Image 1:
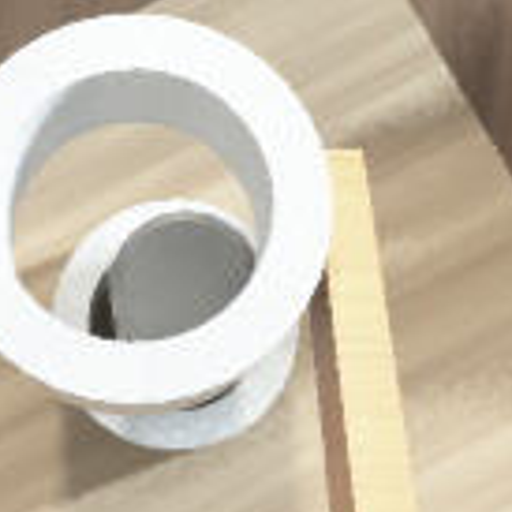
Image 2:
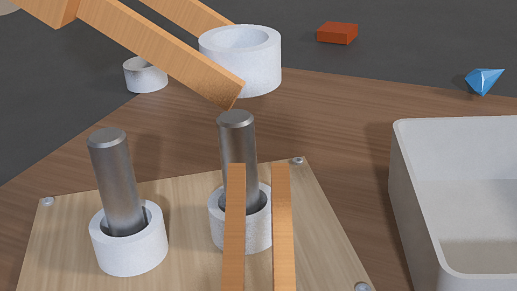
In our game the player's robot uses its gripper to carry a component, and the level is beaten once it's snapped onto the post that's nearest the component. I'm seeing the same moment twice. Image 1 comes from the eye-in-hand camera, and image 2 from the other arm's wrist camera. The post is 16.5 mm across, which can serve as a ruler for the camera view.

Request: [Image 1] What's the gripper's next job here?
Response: Shift the component 5.6 mm right and 2.7 mm down in the image. Then slide it straight on.
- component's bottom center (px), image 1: [134, 240]
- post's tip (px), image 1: [186, 284]
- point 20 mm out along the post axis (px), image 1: [194, 259]
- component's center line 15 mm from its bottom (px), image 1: [134, 211]
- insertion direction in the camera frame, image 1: [0.00, 0.23, 0.97]
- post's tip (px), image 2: [234, 116]
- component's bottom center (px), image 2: [241, 81]
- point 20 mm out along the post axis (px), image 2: [230, 73]
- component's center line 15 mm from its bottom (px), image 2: [240, 47]
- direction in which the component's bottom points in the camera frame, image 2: [0.03, 0.86, 0.52]
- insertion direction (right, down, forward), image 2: [0.06, 0.86, 0.51]
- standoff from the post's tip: 14.0 mm
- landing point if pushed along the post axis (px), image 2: [244, 110]
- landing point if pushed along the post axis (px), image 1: [134, 259]
